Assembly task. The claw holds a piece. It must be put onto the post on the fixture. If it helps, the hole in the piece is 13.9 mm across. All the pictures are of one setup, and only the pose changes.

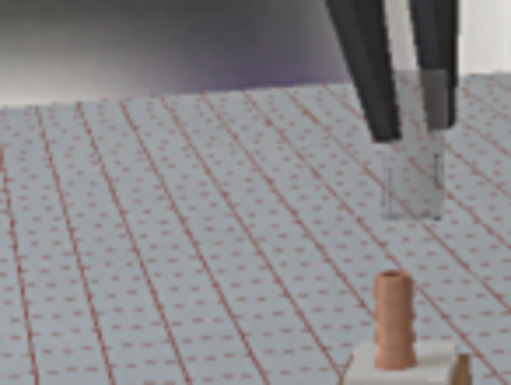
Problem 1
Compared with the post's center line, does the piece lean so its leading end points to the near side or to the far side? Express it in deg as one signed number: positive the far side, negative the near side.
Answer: -7
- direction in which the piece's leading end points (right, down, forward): [-0.01, 0.99, 0.17]

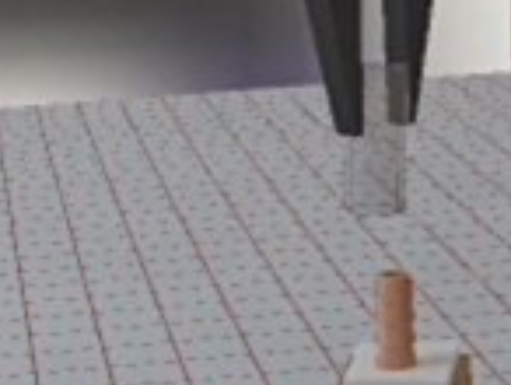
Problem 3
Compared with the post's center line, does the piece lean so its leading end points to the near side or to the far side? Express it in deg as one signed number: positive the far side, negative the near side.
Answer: -1
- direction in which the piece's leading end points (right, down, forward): [-0.01, 0.96, 0.27]
